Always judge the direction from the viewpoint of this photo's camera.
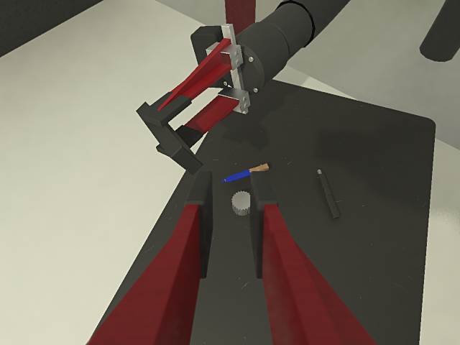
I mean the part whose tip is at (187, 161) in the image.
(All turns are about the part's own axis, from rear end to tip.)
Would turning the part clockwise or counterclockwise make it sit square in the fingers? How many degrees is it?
21° clockwise

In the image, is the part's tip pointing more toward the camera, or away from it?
toward

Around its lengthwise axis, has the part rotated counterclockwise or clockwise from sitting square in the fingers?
counterclockwise
